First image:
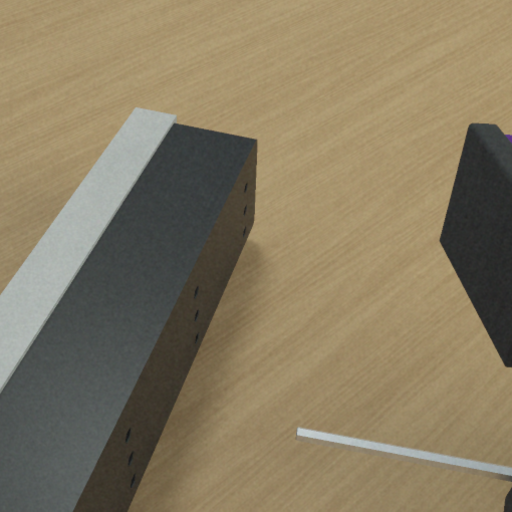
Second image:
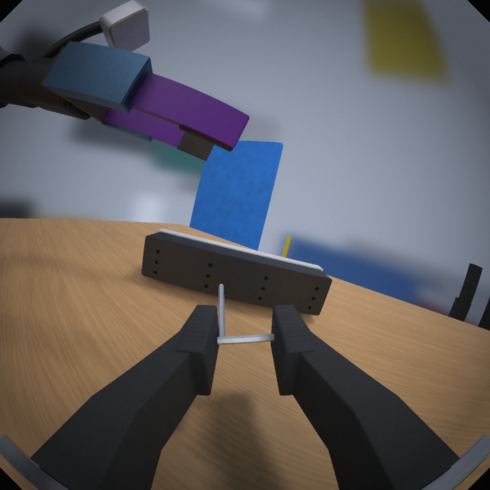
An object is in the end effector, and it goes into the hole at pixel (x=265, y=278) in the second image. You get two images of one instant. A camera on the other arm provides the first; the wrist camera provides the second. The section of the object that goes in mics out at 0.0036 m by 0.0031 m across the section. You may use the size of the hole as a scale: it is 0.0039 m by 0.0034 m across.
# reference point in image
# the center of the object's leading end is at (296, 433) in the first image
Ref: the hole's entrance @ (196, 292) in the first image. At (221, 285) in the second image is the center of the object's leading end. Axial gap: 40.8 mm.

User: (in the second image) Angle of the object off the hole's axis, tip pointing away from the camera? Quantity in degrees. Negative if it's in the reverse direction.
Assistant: -0.8
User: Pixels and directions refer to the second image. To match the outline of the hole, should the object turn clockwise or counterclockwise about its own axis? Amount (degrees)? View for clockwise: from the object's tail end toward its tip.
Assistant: Can't tell exactly from this view: somewhere between 31.0° clockwise and 9.0° counterclockwise. I'd look again from closer, or from another side.
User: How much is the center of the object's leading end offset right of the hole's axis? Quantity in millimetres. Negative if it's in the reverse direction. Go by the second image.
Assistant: -36.2
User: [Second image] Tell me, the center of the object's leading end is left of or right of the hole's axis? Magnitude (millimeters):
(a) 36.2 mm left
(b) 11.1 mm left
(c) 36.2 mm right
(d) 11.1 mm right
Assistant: a
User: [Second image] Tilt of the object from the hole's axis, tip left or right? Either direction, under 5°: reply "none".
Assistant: Left
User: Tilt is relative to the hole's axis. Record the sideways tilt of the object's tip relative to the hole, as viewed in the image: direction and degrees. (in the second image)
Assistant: Left, 6.2°
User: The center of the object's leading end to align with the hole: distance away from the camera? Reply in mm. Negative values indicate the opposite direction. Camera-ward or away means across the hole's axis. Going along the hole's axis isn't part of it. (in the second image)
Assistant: 9.2
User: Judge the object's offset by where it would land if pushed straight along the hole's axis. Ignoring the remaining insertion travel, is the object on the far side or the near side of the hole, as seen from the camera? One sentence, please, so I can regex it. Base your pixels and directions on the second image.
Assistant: It is on the near side.
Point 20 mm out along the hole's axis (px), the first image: (259, 308)
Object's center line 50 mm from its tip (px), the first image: (499, 472)
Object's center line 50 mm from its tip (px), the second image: (221, 322)
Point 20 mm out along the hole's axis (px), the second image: (268, 286)
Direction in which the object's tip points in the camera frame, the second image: [-0.11, -0.18, 0.98]
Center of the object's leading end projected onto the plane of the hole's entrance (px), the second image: (226, 269)
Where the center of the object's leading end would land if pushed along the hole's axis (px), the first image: (150, 390)
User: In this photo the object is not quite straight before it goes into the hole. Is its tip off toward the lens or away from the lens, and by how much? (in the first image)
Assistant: Toward the lens, 3.1°
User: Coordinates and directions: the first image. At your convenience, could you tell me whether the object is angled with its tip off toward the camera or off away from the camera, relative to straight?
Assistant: Toward
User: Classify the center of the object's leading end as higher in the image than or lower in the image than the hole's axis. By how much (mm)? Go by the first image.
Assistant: Lower, 29.9 mm
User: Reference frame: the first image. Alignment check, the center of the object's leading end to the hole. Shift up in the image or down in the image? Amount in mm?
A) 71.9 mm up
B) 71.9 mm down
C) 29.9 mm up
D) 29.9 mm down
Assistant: C
